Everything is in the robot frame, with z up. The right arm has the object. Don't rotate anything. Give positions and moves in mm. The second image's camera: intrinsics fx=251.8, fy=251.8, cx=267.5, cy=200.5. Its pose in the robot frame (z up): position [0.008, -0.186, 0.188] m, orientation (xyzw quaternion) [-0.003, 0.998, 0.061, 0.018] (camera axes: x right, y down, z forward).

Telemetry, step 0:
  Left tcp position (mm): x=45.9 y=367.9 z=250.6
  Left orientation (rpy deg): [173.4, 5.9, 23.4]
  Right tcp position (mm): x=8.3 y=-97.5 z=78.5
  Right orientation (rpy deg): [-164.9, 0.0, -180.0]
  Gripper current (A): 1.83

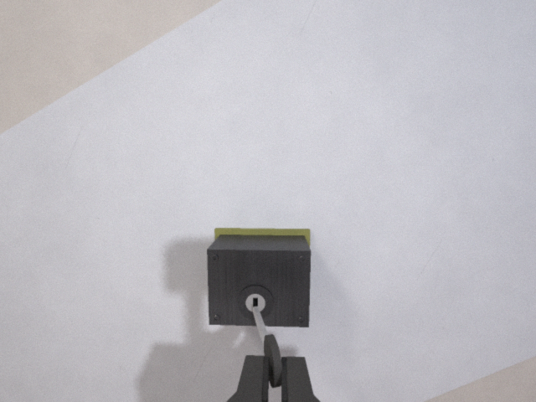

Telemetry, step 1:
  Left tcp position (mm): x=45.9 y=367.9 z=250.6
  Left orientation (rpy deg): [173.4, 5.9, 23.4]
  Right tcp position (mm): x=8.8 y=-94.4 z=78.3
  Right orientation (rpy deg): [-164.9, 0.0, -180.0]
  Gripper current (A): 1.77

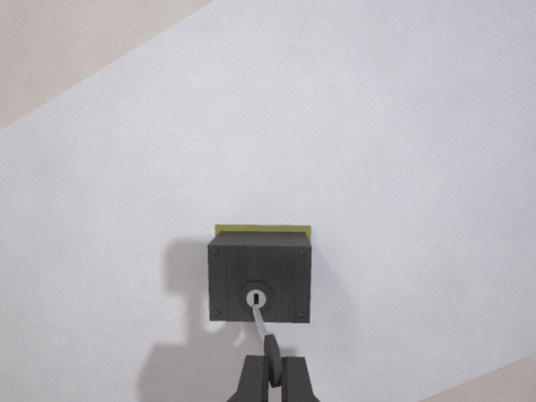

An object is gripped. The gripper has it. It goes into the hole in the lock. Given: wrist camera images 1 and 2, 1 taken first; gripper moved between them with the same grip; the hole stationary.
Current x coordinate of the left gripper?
45.9
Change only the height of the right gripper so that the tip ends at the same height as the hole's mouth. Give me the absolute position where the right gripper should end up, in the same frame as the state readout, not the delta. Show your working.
Now at x=8.8 y=-94.4 z=78.3
Move by x=0.0 y=0.0 z=-5.9
x: 8.8 + 0.0 = 8.8
y: -94.4 + 0.0 = -94.4
z: 78.3 - 5.9 = 72.4
Final answer: x=8.8 y=-94.4 z=72.4
